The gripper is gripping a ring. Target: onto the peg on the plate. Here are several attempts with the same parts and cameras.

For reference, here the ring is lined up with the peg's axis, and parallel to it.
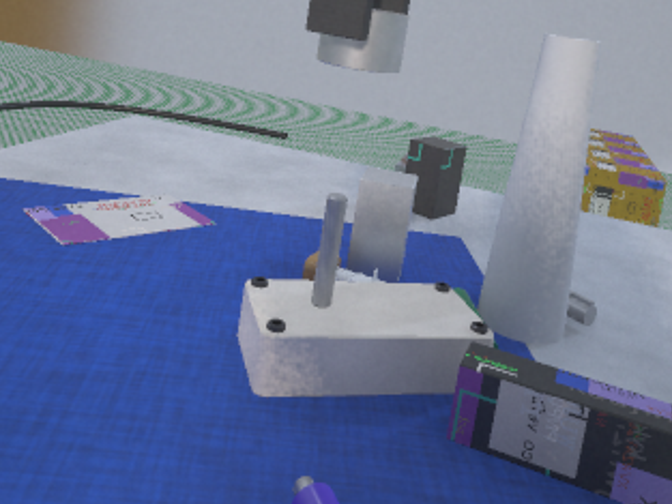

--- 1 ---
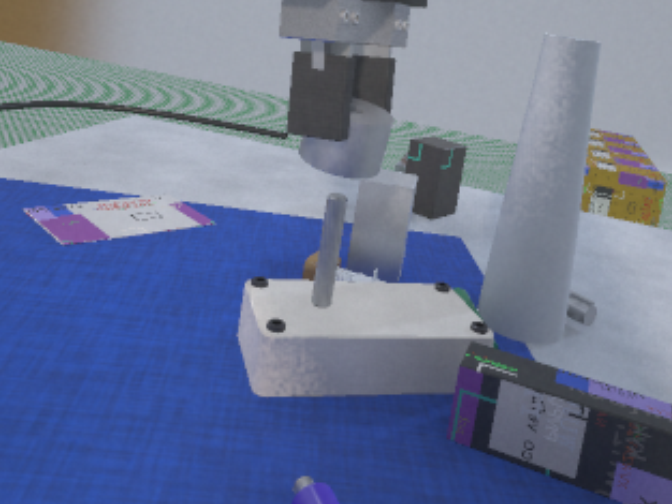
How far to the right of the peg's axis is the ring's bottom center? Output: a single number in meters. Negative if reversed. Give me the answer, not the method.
-0.0015
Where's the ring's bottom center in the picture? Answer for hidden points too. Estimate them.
(338, 160)

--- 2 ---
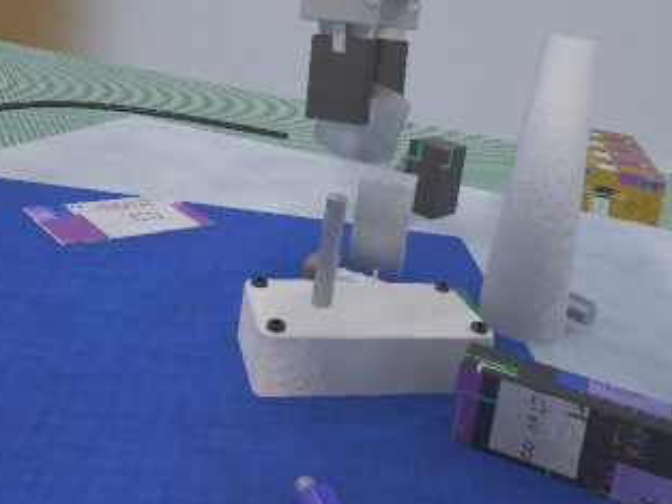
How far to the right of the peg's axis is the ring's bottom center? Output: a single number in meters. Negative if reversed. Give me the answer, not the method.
0.0025
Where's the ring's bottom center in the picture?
(352, 144)

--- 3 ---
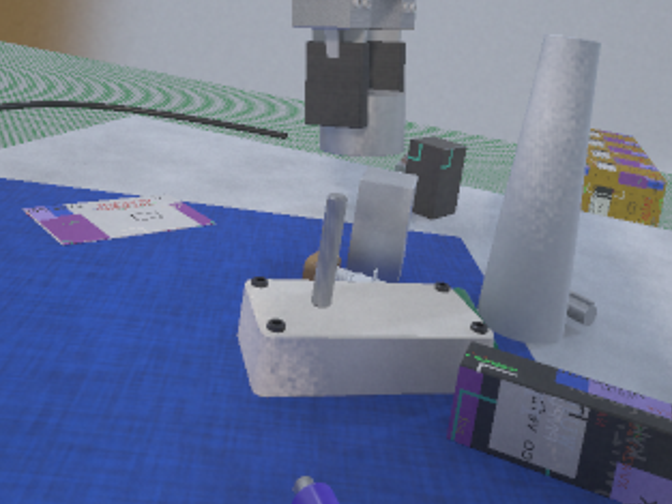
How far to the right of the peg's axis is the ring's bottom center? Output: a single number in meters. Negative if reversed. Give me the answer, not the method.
0.0060
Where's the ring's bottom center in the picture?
(361, 149)

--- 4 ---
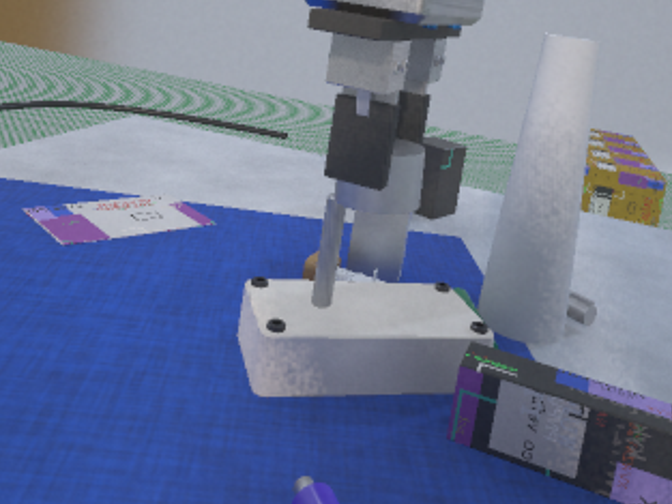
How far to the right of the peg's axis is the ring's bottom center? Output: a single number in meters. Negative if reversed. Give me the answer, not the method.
0.0141
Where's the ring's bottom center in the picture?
(376, 201)
